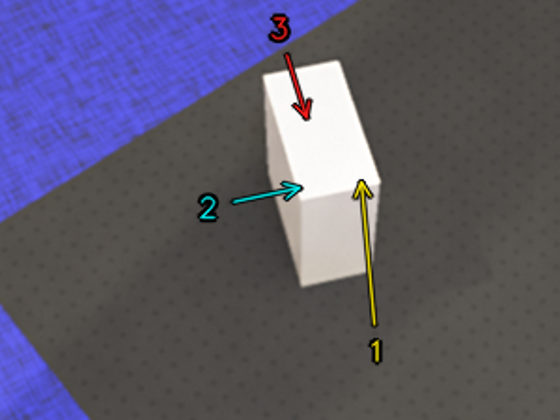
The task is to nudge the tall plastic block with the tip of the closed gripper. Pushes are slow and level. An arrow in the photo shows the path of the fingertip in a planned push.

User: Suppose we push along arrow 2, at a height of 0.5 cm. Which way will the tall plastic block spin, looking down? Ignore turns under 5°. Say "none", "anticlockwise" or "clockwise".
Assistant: clockwise
